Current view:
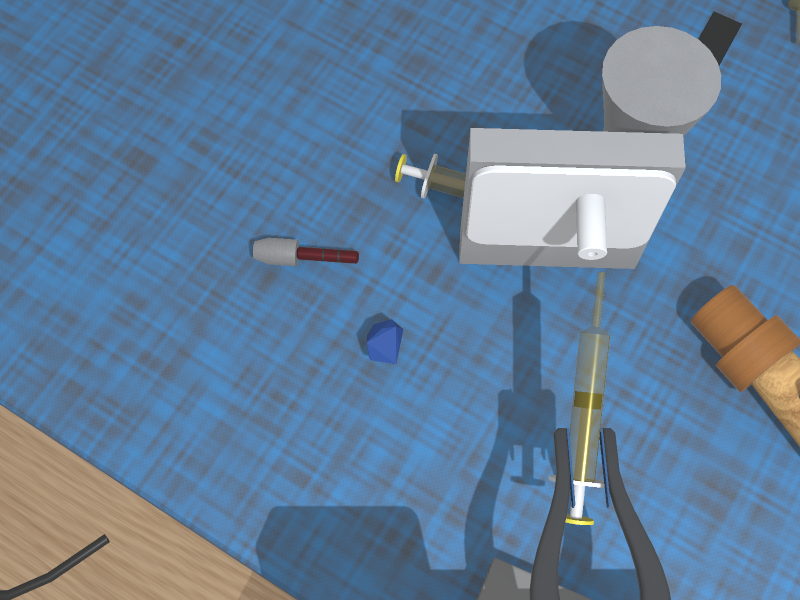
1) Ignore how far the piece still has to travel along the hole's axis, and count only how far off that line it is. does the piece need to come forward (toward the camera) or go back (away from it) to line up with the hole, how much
back, 8.8 mm

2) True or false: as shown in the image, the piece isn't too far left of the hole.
True

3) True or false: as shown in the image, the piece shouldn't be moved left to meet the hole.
False

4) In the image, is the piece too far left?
No

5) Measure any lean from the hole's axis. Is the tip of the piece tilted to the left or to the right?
The tip is tilted to the right.

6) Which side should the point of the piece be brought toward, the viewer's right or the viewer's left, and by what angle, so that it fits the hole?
The viewer's left, 8.0°

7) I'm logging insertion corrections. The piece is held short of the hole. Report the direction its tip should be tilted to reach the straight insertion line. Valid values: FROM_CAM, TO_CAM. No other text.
FROM_CAM

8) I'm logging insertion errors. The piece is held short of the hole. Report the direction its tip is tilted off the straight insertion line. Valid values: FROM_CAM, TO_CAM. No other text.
TO_CAM

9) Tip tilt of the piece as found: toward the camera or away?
As found, the tip is tilted 18.1° toward the camera.
